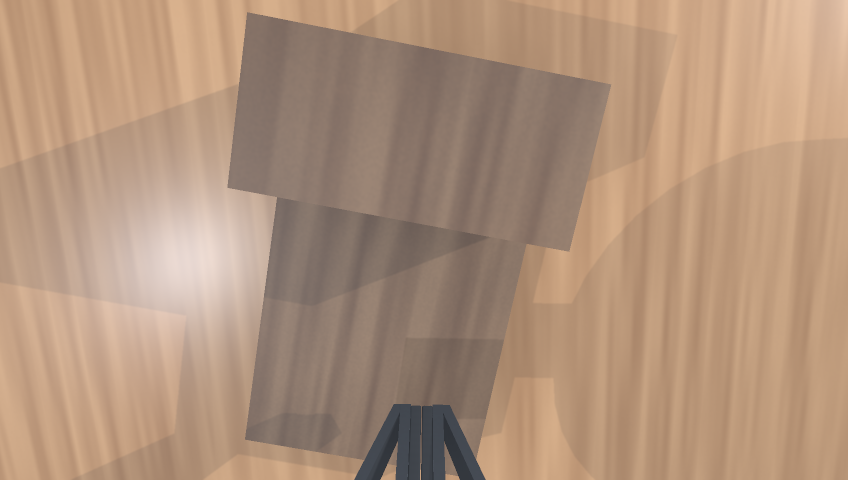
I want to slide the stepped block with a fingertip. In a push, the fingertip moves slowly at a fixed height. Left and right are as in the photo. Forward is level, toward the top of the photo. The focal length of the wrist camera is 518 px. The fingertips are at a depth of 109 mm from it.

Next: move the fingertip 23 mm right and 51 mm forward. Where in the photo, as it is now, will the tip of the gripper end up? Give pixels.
[541, 171]

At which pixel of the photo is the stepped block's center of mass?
[400, 230]

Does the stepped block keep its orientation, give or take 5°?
No.
